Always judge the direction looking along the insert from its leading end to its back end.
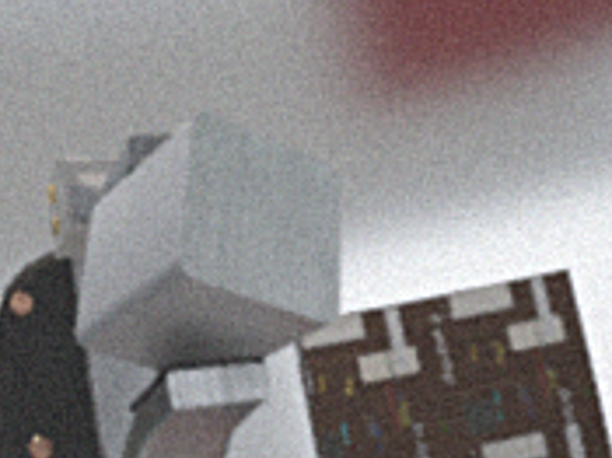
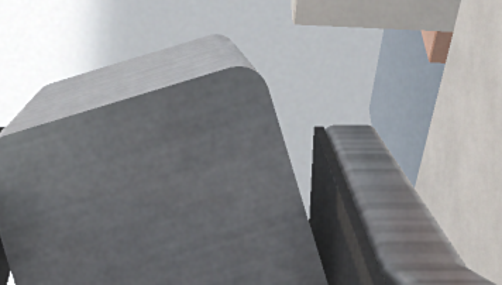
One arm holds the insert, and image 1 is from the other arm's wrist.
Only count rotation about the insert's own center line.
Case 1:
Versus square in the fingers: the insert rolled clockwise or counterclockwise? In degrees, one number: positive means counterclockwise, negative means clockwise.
-17
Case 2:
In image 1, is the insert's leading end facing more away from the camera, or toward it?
toward
